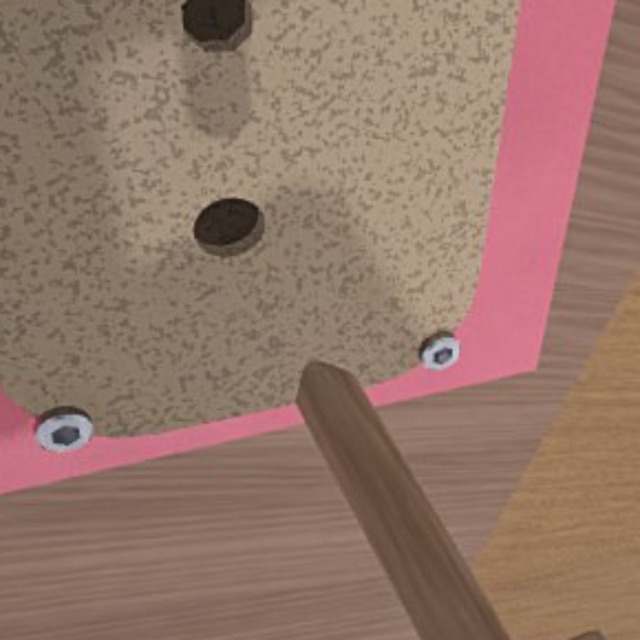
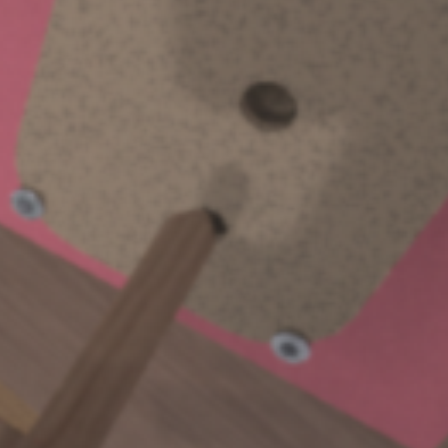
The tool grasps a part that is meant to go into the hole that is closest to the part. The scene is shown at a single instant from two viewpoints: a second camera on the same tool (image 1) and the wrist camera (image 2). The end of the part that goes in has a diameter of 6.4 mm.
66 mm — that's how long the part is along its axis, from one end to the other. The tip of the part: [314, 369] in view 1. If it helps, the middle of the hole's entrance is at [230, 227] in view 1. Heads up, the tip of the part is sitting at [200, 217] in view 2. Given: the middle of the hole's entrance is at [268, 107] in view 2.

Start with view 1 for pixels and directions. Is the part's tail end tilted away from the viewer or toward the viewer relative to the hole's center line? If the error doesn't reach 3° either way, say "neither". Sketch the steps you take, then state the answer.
Tip at [314, 369]
30 mm back along its center line: [439, 592]
If it were straight, that would be at [440, 591]
The difference has a component of 0.1 px away from the viewer
At about 5.83 px/mm, that's 0.1 / 5.83 = 0.0 mm
Its tail end leans asin(0.0 / 30) = 0° that way
Answer: neither
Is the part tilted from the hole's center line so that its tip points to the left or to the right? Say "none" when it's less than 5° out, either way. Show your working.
Tip at [314, 369]
30 mm back along its center line: [439, 592]
If it were straight, that would be at [440, 591]
The difference has a component of 0.9 px to the left
At about 12.0 px/mm, that's 0.9 / 12.0 = 0.1 mm
Its tail end leans asin(0.1 / 30) = 0° that way
Answer: none
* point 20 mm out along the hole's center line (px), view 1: [290, 335]
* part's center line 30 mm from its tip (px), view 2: [94, 392]
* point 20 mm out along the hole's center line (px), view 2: [220, 185]
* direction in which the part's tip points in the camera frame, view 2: [0.44, -0.58, 0.69]
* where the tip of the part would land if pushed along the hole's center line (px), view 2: [265, 109]
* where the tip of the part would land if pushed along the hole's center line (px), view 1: [231, 223]
